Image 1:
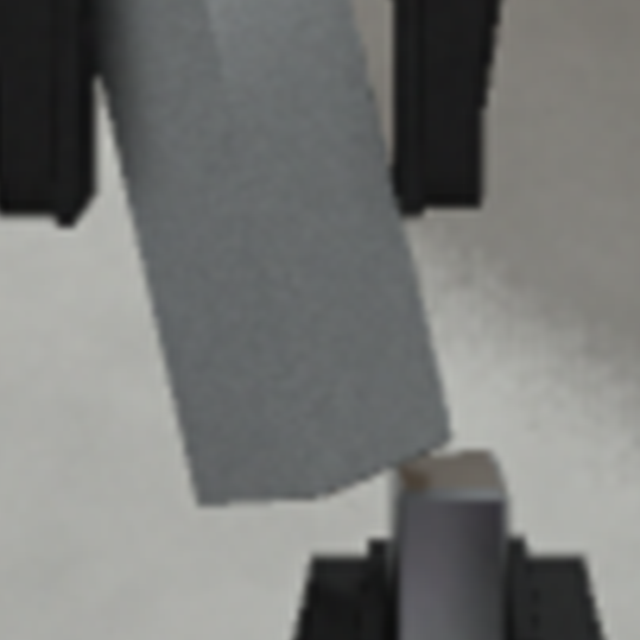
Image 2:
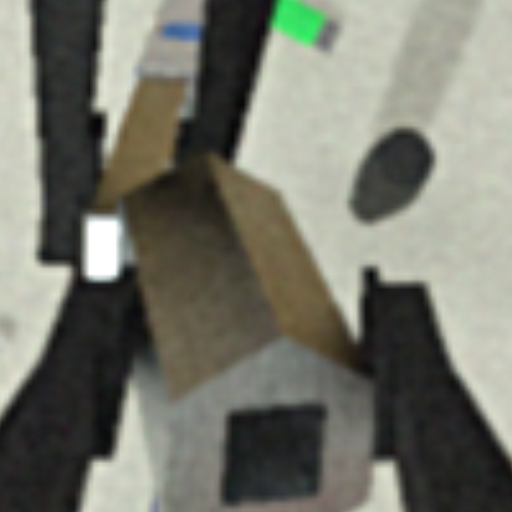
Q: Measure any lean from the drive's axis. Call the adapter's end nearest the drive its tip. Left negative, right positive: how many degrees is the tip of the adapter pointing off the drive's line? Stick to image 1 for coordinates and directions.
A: 13°
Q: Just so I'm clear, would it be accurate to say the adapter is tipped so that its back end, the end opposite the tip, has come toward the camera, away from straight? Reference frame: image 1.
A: No
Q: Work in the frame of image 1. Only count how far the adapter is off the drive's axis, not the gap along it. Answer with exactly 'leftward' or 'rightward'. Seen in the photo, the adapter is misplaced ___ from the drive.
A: leftward
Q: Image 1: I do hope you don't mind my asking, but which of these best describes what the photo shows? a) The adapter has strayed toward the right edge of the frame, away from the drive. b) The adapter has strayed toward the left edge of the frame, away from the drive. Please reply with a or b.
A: b
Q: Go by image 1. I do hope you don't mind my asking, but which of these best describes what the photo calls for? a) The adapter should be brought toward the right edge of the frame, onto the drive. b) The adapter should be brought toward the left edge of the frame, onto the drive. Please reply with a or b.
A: a
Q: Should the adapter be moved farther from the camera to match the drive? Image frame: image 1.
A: Yes
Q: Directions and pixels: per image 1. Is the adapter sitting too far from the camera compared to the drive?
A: No
